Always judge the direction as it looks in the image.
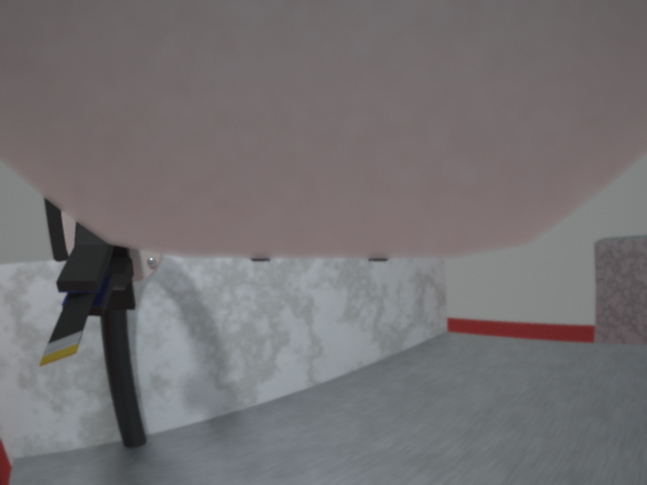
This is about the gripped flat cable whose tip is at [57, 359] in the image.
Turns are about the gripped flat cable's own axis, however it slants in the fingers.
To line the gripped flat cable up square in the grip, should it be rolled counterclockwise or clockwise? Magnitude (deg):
22° clockwise
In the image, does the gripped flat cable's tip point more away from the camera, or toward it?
Toward
